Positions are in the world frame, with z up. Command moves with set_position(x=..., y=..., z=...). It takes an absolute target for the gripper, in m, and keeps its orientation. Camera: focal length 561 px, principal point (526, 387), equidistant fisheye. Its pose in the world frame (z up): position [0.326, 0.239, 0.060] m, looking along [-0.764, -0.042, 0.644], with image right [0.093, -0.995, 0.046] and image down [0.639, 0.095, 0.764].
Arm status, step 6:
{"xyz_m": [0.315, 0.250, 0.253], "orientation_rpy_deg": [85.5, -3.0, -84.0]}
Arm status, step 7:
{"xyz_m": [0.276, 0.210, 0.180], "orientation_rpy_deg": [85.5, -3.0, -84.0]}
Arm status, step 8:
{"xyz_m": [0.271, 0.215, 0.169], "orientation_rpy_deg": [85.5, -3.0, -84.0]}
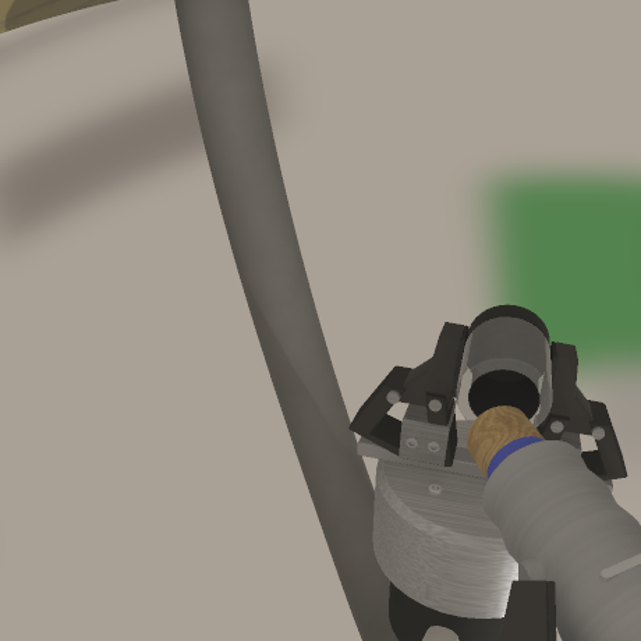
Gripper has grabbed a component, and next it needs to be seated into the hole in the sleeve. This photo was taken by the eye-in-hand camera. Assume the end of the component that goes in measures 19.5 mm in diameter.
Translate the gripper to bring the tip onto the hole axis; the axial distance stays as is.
set_position(x=0.271, y=0.213, z=0.167)

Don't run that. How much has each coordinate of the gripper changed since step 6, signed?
[-0.044, -0.035, -0.084]
